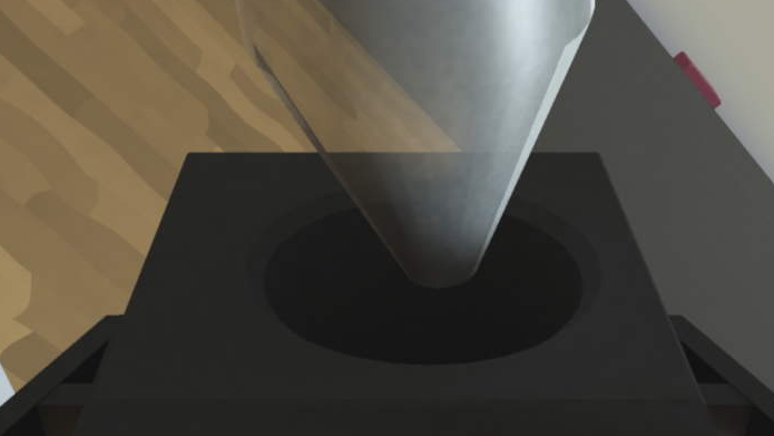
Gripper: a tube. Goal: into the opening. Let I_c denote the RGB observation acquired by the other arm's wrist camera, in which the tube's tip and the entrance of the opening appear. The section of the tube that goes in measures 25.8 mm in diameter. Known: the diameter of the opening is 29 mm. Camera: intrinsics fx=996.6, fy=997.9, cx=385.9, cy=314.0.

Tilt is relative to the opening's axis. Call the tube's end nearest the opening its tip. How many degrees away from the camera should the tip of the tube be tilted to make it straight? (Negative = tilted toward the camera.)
-6°
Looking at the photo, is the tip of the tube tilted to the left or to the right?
To the right.
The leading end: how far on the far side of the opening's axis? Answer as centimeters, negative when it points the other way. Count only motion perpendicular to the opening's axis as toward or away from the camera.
-0.20
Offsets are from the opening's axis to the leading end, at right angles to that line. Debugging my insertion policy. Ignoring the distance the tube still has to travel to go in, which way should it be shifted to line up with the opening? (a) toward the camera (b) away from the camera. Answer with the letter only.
b
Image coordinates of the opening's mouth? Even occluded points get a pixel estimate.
(422, 259)
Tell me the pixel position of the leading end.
(441, 265)
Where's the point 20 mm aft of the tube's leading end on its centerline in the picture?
(420, 53)
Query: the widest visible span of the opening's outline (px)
323 px
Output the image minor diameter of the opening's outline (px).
165 px
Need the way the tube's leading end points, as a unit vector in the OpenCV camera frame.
[0.11, 0.77, 0.62]
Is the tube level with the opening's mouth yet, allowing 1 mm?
yes
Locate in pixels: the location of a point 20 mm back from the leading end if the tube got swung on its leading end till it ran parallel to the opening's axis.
(449, 43)
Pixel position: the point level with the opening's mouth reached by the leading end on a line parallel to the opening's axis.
(441, 271)
